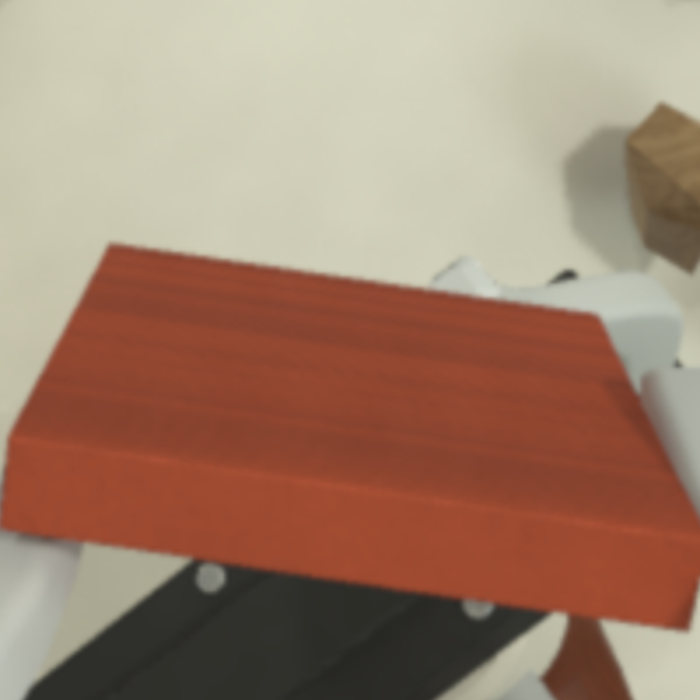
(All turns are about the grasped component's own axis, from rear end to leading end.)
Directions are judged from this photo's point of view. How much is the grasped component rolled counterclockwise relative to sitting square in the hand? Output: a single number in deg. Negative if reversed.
-12
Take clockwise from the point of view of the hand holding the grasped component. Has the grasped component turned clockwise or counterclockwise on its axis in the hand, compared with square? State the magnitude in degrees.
clockwise, 12°
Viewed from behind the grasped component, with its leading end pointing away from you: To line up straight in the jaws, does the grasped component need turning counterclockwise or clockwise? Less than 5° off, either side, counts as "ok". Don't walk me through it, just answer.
counterclockwise
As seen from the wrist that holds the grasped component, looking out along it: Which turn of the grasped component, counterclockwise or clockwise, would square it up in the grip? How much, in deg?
counterclockwise, 12°
